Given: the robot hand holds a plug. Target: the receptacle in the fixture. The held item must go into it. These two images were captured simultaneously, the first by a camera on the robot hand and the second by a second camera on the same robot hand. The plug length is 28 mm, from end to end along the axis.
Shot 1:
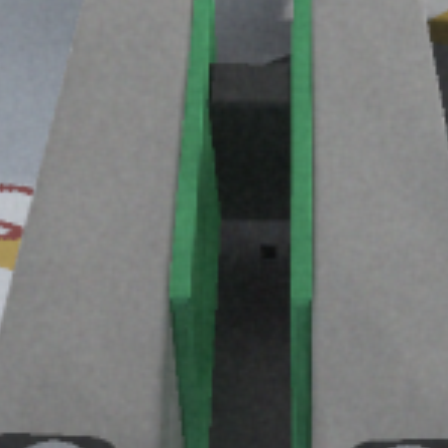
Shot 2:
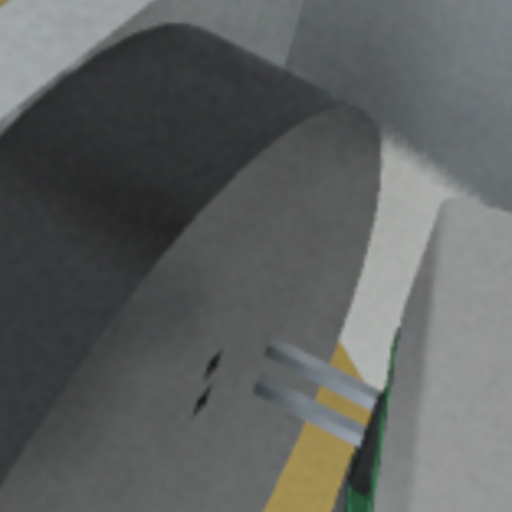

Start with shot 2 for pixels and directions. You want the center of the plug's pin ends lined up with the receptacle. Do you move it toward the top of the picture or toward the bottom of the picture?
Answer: Down

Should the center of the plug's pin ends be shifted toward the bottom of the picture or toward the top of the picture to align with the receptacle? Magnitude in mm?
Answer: Down, 2.1 mm

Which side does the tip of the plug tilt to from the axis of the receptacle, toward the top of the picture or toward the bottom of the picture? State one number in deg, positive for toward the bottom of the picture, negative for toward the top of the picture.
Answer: +1.2
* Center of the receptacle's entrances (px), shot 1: (283, 251)
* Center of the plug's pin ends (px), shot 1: (259, 232)
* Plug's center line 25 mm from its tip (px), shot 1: (251, 100)
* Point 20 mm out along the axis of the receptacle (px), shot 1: (278, 162)
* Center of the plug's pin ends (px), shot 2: (263, 364)
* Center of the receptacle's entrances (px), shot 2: (207, 383)
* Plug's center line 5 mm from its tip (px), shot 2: (349, 409)
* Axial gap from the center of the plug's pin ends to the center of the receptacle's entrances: 2.2 mm
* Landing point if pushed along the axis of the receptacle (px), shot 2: (225, 344)
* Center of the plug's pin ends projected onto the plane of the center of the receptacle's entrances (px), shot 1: (260, 241)

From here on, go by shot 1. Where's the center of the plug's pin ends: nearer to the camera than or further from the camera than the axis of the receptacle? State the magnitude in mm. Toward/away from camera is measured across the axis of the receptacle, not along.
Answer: Further, 1.1 mm

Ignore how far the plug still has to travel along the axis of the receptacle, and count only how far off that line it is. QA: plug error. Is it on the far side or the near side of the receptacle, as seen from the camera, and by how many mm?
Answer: Far side, 1.1 mm
